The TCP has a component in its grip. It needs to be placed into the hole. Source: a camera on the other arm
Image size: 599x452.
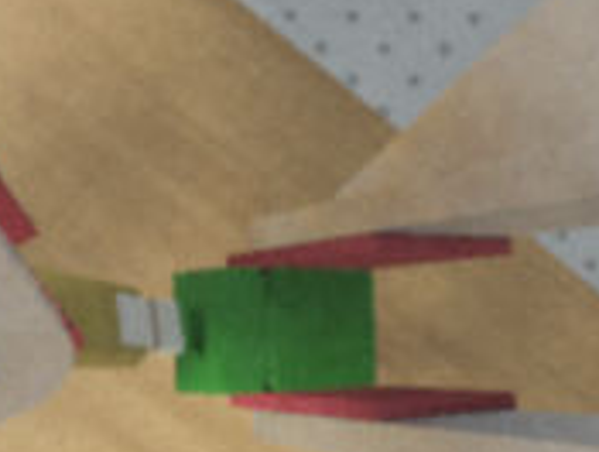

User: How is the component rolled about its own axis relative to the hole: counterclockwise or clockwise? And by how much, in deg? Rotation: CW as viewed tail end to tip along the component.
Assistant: Hard to tell from this view: probably between 12 degrees counterclockwise and 41 degrees counterclockwise. I'd look again from closer, or from another side.

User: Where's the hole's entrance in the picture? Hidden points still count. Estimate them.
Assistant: (195, 332)

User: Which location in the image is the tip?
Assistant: (174, 333)

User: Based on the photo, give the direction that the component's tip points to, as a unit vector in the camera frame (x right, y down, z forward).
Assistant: [0.82, 0.11, 0.57]

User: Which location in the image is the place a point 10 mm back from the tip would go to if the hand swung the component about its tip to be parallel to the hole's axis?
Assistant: (94, 335)

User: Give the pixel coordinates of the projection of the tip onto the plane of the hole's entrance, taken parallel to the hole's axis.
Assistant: (195, 332)
